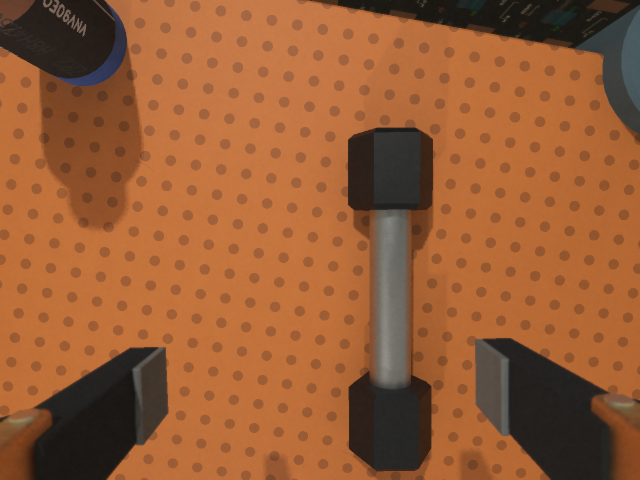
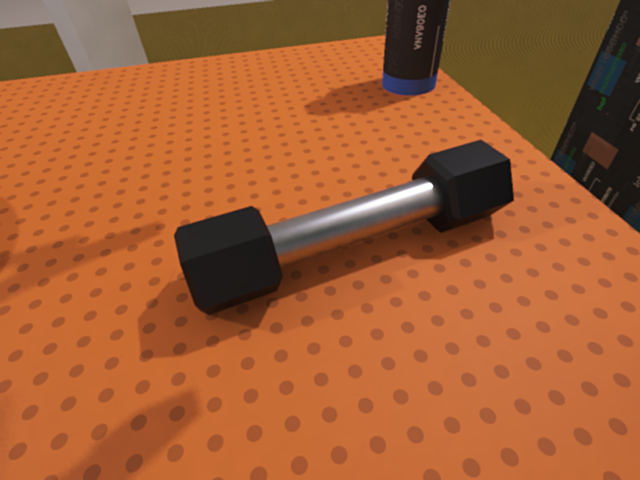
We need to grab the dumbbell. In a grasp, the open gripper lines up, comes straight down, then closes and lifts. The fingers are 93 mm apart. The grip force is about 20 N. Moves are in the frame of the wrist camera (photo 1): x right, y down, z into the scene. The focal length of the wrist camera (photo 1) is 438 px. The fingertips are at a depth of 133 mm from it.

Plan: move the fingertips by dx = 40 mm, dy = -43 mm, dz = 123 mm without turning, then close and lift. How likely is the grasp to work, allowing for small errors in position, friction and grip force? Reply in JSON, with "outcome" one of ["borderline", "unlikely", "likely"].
{"outcome": "borderline"}

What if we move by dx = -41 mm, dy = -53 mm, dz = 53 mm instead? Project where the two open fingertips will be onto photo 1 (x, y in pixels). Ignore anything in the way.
[113, 214] and [333, 208]

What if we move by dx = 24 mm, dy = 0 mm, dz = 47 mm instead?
[266, 343] and [493, 337]
